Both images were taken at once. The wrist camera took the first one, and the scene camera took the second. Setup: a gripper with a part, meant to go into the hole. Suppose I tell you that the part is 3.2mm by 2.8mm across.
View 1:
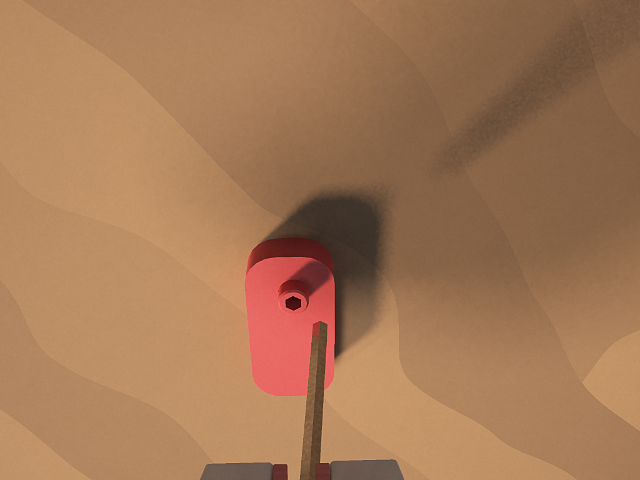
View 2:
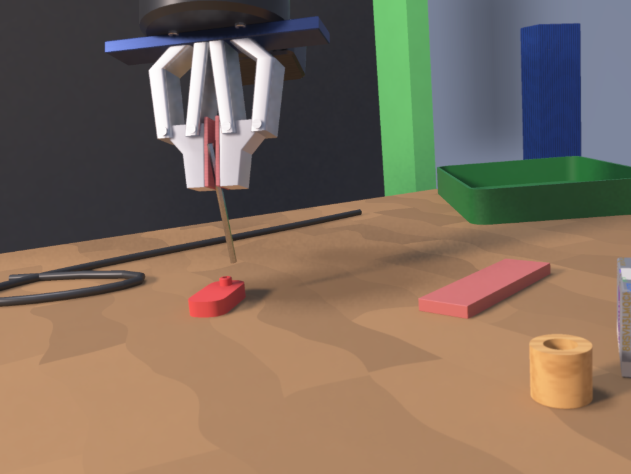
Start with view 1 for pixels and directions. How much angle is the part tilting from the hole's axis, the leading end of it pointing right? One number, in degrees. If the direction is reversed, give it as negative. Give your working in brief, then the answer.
Leading end at [320, 326]
30 mm back along its center line: [310, 462]
If it were straight, that would be at [324, 453]
The difference has a component of 13.5 px left
At about 6.73 px/mm, that's 13.5 / 6.73 = 2.0 mm
Its rear end leans asin(2.0 / 30) = 4° that way, so its leading end points right
So: 4
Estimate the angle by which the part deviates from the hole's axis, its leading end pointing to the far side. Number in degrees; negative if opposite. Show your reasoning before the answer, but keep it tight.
Leading end at [320, 326]
30 mm back along its center line: [310, 462]
If it were straight, that would be at [324, 453]
The difference has a component of 9.1 px to the far side
At about 4.6 px/mm, that's 9.1 / 4.6 = 2.0 mm
Its rear end leans asin(2.0 / 30) = 4° that way, so its leading end points to the near side
So: -4
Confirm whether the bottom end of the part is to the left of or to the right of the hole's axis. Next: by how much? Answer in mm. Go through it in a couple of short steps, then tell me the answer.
Leading end at [320, 326], hole at [293, 303]
Gap along the axis ≈ 7.4 mm
Pushed straight in, it lands at [319, 303]
Its miss has a component of 26.3 px right
Scale that way ≈ 5.0 px/mm
Offset = 26.3 / 5.0 = 5.3 mm
So: Right, 5.3 mm
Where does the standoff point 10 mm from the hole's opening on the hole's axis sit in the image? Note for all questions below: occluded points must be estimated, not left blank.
[292, 335]
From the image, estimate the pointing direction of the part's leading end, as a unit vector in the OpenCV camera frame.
[0.05, -0.56, 0.83]
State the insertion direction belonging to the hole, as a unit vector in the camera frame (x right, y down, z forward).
[-0.02, -0.51, 0.86]
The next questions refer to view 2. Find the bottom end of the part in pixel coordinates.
[233, 262]
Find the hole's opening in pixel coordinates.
[225, 277]
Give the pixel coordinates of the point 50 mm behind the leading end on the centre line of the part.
[213, 162]
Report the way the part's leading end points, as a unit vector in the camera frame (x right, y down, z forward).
[0.16, 0.96, 0.23]
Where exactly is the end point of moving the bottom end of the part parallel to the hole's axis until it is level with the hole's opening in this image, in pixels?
[235, 277]
